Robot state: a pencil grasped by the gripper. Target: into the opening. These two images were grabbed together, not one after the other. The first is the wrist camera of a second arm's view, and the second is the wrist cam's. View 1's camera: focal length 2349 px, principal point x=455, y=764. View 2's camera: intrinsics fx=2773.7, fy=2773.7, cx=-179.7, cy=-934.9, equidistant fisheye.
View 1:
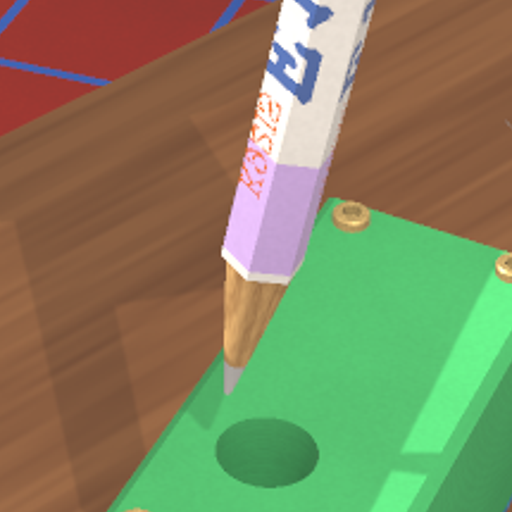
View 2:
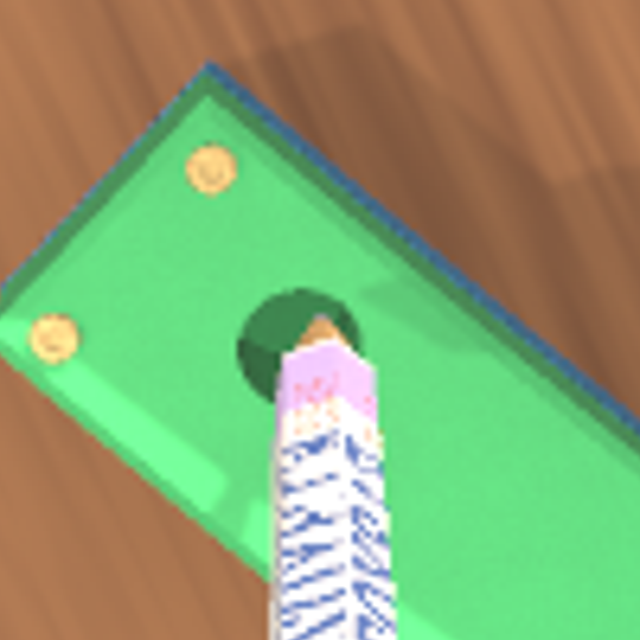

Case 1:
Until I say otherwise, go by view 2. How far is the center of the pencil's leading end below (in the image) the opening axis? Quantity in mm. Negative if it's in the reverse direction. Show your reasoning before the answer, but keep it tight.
Leading end at x=321, y=316, opening at x=299, y=349
Gap along the axis ≈ 9.5 mm
Pushed straight in, it lands at x=316, y=302
Its miss has a component of 45.7 px up in the image
Scale that way ≈ 9.29 px/mm
Offset = 45.7 / 9.29 = 4.9 mm
Answer: -4.9
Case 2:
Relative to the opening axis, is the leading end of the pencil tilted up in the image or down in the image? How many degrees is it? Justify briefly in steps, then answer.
Leading end at x=321, y=316
50 mm back along its center line: x=327, y=503
If it were straight, that would be at x=350, y=410
The difference has a component of 94.7 px down in the image
At about 11.44 px/mm, that's 94.7 / 11.44 = 8.3 mm
Its tail end leans asin(8.3 / 50) = 10° that way, so its leading end points up in the image
Answer: up, 10°
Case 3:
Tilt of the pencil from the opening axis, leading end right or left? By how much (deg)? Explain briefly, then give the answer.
Leading end at x=321, y=316
50 mm back along its center line: x=327, y=503
If it were straight, that would be at x=350, y=410
The difference has a component of 21.3 px left
At about 12.13 px/mm, that's 21.3 / 12.13 = 1.8 mm
Its tail end leans asin(1.8 / 50) = 2° that way, so its leading end points right
Answer: right, 2°
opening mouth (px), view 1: x=267, y=452
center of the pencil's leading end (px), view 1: x=227, y=392
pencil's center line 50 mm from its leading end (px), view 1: x=320, y=33
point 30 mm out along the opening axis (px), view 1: x=278, y=257
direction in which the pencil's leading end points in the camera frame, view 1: [-0.27, 0.65, 0.71]
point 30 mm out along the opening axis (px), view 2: x=313, y=402
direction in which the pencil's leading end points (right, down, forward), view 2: [0.16, 0.12, 0.98]
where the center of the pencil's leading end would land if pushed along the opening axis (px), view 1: x=225, y=450
